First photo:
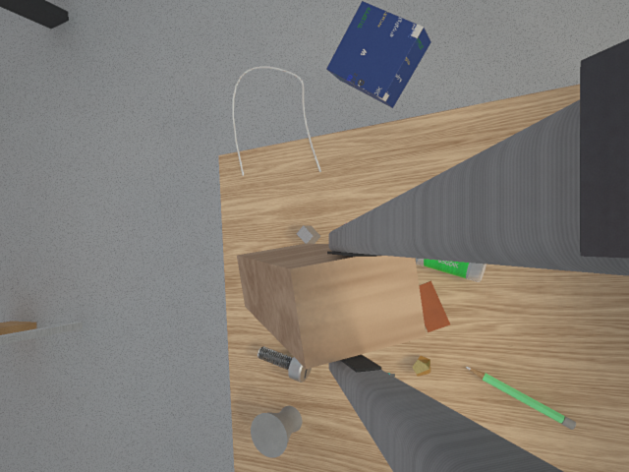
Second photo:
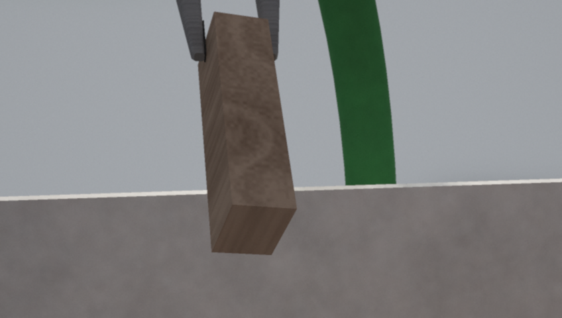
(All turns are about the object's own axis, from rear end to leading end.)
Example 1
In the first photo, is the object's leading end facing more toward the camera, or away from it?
Away

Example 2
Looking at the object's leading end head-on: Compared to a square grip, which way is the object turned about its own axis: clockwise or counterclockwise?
Clockwise
